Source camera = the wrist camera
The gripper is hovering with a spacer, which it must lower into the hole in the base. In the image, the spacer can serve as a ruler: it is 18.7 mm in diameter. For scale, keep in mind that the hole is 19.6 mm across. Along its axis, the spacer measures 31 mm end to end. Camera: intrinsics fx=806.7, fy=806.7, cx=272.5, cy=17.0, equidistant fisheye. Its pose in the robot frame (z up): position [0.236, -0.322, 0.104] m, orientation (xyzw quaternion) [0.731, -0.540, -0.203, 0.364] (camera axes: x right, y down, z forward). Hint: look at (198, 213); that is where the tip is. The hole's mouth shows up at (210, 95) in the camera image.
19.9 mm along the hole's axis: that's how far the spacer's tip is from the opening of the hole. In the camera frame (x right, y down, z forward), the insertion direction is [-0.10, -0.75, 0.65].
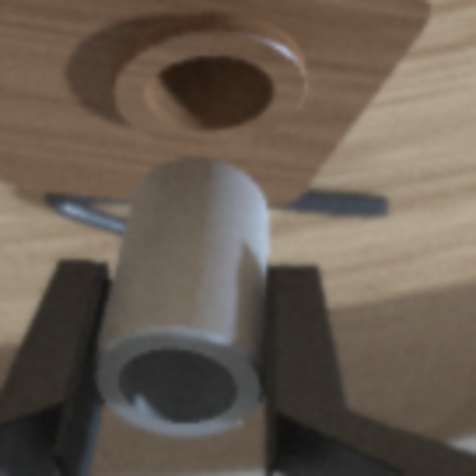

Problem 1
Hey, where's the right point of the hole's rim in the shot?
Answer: (274, 92)
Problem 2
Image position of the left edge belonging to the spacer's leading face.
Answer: (131, 212)
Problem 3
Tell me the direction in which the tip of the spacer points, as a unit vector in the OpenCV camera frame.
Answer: [0.00, -0.40, 0.91]
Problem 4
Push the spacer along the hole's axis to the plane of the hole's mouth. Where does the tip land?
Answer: (193, 96)
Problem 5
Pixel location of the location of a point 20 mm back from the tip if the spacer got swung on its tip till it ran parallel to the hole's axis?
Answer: (207, 352)
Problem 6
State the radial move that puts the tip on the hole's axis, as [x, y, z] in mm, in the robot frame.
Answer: [0.8, -2.4, 0.0]
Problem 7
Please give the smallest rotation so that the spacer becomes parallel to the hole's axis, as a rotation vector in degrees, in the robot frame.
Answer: [13, -22, 0]
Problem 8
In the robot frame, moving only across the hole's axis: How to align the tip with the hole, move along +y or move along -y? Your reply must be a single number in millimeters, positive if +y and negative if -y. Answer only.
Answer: -2
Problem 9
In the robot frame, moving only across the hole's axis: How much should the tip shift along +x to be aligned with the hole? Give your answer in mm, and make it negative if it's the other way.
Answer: 1
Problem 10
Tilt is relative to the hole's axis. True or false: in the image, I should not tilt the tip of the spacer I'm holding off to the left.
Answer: False
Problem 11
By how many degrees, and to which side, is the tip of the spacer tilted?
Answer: 6° to the right
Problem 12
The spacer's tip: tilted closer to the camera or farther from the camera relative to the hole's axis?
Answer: farther
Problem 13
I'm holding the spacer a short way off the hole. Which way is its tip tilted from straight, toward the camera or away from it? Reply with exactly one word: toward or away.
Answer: away
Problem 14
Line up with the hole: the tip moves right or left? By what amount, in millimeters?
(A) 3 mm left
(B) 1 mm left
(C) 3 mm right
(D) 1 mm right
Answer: C
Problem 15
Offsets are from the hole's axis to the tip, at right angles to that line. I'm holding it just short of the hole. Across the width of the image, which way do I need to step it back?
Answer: To the right.
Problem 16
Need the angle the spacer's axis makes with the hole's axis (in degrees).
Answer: 26
